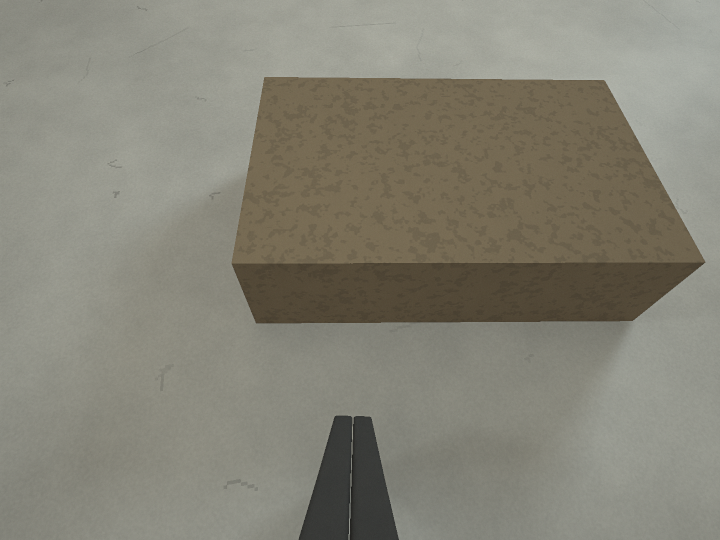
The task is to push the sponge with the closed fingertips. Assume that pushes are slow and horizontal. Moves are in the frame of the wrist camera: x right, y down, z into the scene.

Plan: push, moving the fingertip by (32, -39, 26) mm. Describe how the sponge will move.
It slides, and turns counterclockwise by about 10° (seen from above).
